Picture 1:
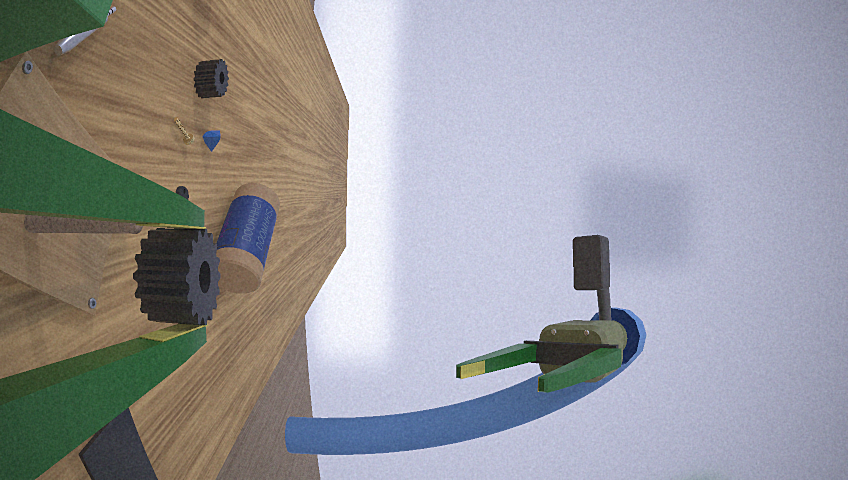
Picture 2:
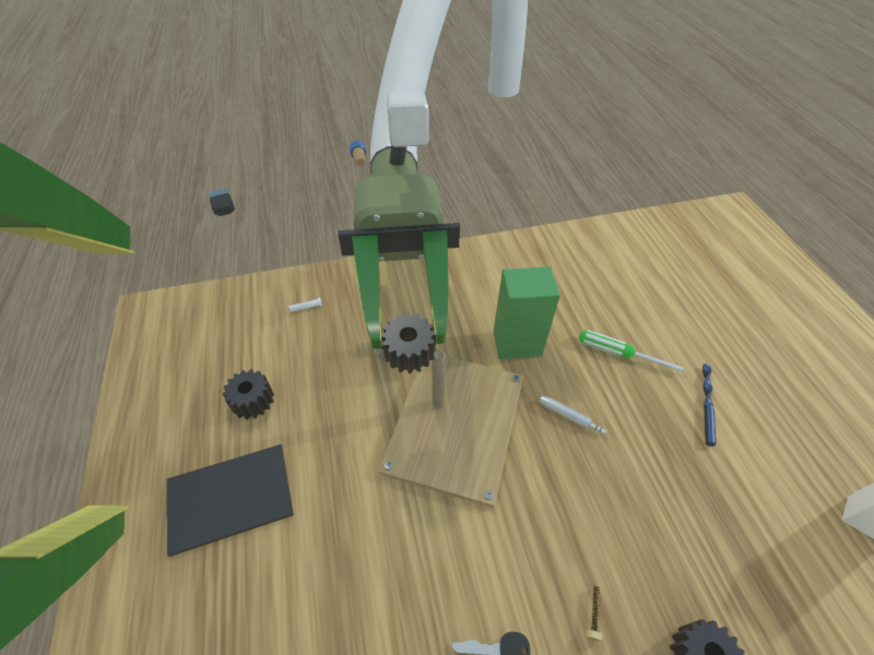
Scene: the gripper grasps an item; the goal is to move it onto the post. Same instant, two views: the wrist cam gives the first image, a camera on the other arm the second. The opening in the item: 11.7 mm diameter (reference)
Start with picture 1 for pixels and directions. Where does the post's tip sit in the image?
(139, 221)
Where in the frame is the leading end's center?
(156, 275)
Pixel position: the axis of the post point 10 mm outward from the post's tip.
(159, 221)
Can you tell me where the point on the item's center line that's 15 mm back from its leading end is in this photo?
(190, 276)
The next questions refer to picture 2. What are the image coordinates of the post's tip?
(438, 354)
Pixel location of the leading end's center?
(409, 351)
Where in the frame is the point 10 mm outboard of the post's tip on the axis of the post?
(438, 346)
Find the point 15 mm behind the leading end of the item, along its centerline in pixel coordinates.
(408, 339)
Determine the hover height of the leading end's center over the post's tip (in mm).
7.9
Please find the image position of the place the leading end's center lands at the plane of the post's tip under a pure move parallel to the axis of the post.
(409, 358)
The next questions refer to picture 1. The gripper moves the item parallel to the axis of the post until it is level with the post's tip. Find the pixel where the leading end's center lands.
(140, 274)
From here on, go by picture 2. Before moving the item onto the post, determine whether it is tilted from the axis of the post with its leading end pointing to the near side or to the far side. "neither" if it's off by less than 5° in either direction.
neither
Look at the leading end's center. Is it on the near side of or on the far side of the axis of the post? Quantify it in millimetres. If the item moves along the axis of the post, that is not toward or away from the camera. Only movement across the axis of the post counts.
2.1 mm to the near side
